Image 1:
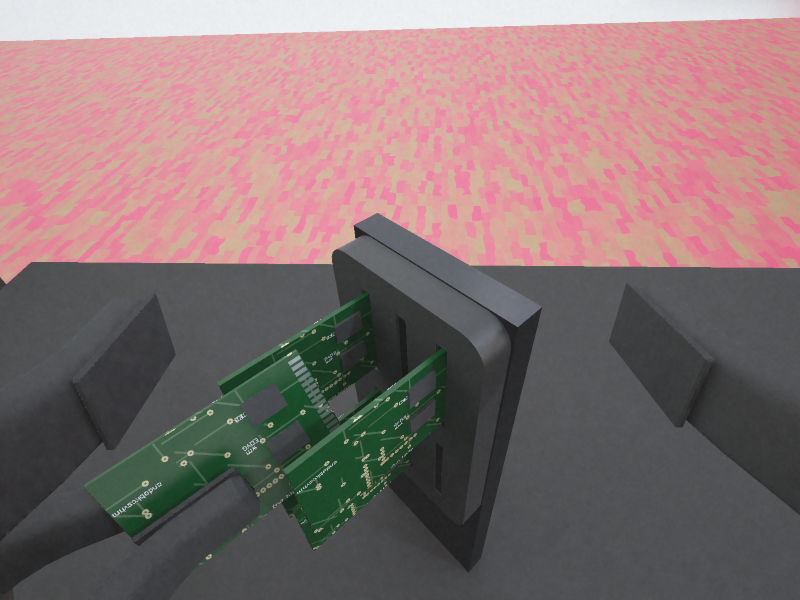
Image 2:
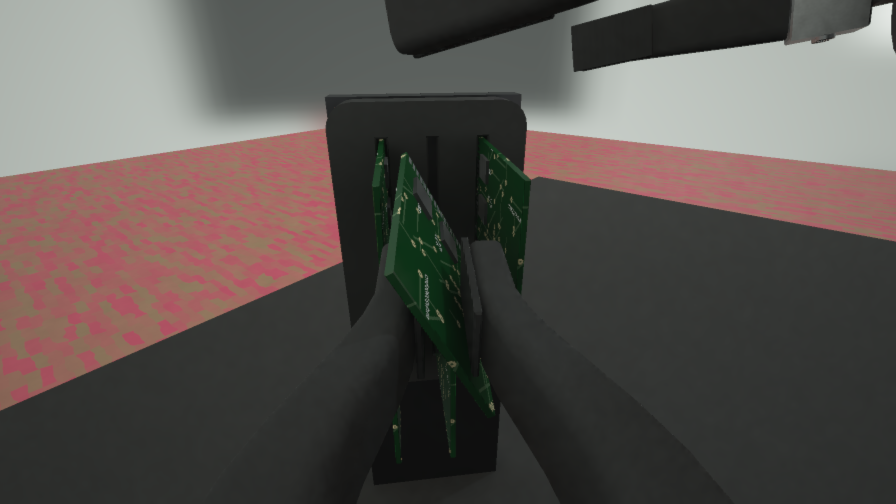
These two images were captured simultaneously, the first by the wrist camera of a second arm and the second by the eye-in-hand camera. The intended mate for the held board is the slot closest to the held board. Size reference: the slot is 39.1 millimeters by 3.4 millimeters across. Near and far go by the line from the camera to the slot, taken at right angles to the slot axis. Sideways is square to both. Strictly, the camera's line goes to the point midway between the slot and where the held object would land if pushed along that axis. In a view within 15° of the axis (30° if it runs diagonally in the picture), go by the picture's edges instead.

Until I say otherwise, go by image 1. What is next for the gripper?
Tilt the held board's back end 6° closer to the camera, pivoting on its tip. Roll it 27° clockwise, as seen from its back end. Shift the held board 4 mm down in the image and 3 mm farther from the camera. Then push it straight in.

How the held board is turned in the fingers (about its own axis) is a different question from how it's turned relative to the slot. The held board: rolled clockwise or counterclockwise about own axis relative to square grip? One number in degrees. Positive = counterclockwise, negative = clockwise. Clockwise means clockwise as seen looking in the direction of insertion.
27
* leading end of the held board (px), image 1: x=326, y=399
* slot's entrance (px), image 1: x=403, y=359
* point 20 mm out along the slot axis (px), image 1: x=356, y=394
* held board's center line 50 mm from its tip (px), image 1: x=163, y=515
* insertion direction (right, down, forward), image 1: [0.73, -0.48, 0.48]
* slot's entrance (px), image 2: x=434, y=193
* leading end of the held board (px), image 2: x=436, y=209
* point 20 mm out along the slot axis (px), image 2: x=439, y=212
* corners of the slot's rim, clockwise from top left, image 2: x=427, y=137, x=437, y=137, x=439, y=243, x=430, y=243
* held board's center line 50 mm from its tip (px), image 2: x=444, y=323
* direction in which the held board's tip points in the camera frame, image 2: [-0.05, -0.51, 0.86]
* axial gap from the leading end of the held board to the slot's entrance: 29 mm
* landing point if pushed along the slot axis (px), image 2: x=428, y=181
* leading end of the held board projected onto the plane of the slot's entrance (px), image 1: x=398, y=347

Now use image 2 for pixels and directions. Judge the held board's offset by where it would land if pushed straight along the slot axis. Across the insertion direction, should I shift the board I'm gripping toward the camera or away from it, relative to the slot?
I should shift it away from the camera.
